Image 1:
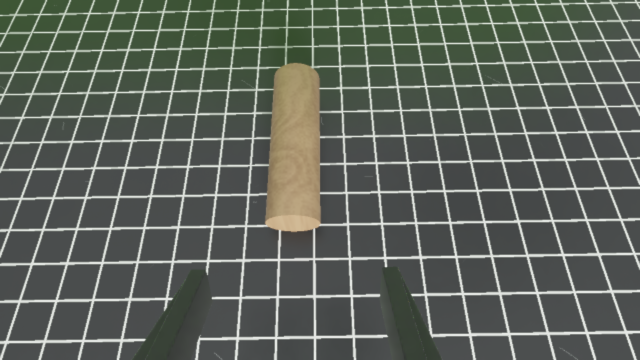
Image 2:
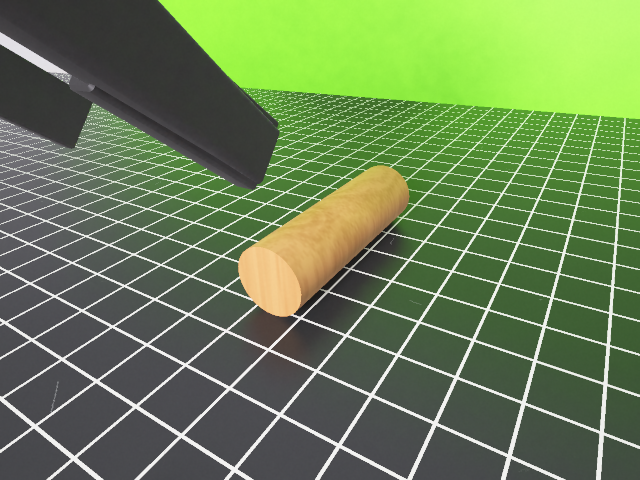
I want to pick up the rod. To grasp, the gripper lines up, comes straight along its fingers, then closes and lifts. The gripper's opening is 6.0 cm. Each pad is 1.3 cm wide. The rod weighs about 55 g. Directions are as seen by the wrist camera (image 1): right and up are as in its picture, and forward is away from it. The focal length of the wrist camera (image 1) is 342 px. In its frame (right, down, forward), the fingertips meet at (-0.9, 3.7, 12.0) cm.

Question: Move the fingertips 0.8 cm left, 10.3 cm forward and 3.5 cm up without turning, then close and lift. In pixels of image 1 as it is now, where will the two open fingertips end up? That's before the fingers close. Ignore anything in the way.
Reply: (248, 183) and (340, 182)

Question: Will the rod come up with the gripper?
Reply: Yes.
